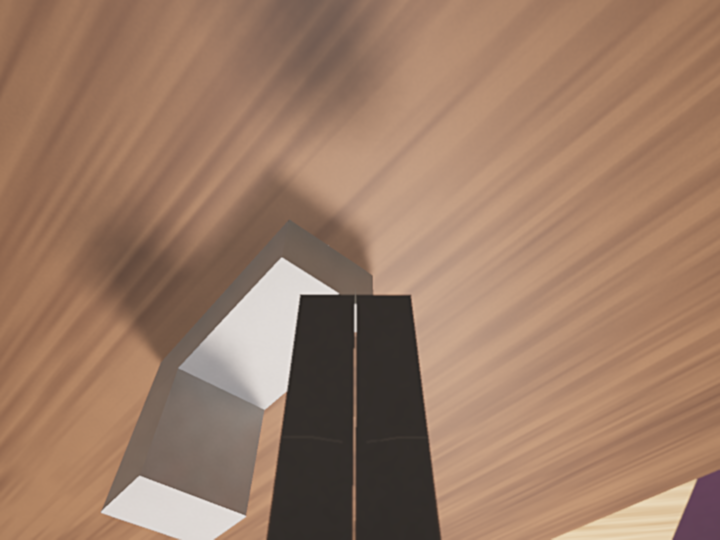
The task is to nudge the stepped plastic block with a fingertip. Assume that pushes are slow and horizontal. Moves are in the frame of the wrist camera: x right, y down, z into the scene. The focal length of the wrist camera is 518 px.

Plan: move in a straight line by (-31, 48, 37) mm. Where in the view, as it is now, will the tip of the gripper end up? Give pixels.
(247, 477)

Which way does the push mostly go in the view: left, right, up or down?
down

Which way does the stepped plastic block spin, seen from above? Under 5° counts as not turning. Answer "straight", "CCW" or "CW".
CW

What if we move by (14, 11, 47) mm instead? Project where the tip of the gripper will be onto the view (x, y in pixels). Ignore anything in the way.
(404, 342)
